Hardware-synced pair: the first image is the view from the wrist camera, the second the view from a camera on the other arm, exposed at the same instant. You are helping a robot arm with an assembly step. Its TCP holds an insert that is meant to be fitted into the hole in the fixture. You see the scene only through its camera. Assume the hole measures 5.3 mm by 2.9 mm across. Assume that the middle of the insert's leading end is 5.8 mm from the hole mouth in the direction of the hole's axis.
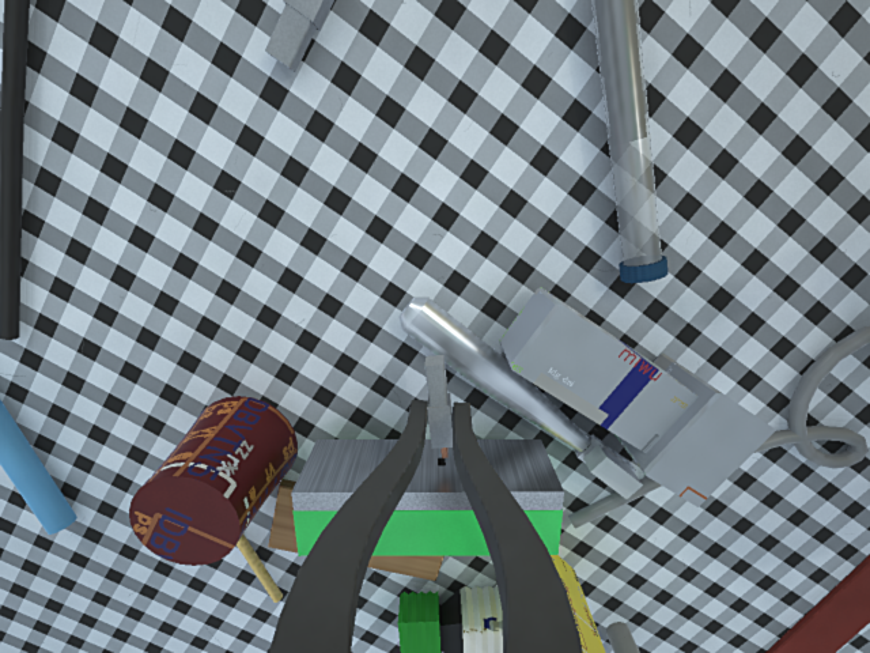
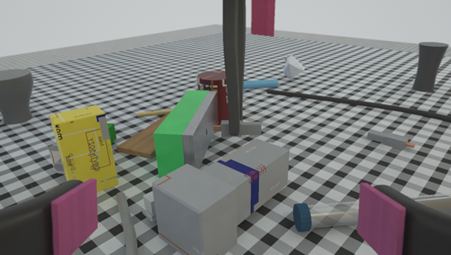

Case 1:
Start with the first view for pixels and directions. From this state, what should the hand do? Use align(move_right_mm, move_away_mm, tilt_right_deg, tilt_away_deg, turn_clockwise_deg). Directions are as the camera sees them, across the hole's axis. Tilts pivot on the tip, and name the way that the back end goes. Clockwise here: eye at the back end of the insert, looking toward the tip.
align(-1.2, 3.7, 6, 0, -2)
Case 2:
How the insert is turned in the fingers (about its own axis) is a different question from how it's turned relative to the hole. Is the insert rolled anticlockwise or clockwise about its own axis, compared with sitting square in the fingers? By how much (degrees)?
Unclear from this view: probably between 27° clockwise and 16° anticlockwise. I'd look again from closer, or from another side.
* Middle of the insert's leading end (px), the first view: [445, 454]
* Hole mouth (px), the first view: [441, 461]
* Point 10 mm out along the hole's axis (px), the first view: [441, 438]
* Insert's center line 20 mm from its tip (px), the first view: [439, 404]
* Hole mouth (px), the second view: [206, 131]
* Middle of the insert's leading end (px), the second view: [213, 128]
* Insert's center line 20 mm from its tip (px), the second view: [239, 128]
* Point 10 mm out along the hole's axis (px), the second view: [219, 132]
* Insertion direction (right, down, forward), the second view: [-0.99, -0.04, 0.14]
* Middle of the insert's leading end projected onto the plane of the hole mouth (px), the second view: [206, 128]
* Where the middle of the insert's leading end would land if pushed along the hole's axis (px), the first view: [444, 468]
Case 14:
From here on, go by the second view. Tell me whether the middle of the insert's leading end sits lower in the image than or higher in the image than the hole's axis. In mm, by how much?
2.9 mm higher
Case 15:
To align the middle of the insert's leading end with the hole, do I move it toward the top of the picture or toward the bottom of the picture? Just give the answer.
Down
